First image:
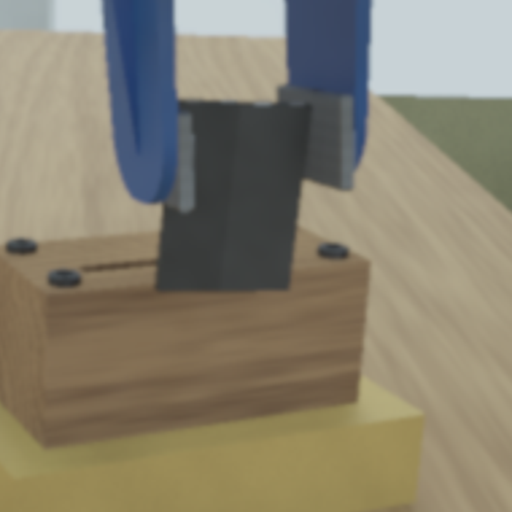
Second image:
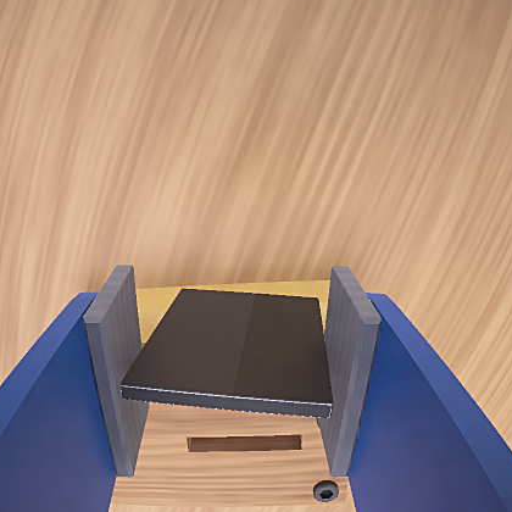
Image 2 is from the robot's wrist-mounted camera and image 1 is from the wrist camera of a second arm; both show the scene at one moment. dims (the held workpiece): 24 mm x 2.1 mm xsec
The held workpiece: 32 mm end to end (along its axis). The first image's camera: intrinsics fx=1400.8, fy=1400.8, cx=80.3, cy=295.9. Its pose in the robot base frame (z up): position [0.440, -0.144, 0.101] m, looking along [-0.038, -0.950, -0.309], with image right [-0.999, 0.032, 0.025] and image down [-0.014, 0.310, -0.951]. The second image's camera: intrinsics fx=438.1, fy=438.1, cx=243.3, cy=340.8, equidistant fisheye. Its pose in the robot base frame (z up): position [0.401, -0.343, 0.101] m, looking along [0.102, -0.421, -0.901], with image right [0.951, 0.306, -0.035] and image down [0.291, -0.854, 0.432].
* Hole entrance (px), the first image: [143, 263]
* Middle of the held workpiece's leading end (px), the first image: [222, 290]
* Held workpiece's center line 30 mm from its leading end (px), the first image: [242, 113]
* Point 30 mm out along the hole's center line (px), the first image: [149, 110]
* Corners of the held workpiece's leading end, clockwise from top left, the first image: [153, 289], [284, 288], [289, 291], [158, 292]
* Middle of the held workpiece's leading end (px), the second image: [249, 297]
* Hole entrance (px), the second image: [244, 444]
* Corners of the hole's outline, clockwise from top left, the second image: [186, 437], [302, 434], [301, 449], [188, 452]
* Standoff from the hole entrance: 0.0062 m
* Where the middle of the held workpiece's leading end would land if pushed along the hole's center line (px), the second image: [250, 286]
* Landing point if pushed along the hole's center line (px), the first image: [220, 325]
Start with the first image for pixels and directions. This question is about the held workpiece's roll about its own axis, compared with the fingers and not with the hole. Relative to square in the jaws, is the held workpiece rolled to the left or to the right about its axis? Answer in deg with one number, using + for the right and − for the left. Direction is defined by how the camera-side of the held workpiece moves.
-1
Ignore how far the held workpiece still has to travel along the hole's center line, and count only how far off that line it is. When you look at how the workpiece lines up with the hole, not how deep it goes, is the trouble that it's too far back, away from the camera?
No
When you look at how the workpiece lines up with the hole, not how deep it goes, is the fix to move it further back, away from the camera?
Yes
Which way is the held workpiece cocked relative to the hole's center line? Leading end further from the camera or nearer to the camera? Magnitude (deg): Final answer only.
Nearer, 3°
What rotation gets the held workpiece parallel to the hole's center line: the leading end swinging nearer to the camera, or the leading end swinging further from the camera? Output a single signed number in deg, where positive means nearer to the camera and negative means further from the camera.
-3
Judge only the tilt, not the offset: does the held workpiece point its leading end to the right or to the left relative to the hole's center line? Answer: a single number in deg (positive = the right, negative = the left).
-3
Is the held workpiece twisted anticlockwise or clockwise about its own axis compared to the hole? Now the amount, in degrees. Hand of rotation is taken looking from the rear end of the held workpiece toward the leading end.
Clockwise, 5°
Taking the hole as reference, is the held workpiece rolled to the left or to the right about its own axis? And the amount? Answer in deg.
Left, 5°
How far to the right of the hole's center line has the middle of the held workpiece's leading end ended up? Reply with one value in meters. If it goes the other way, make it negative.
+0.0144
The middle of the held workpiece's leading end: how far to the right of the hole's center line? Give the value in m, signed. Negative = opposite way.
+0.0144
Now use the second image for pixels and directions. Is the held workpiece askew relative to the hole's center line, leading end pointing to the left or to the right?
Right
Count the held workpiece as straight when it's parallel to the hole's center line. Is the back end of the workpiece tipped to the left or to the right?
left
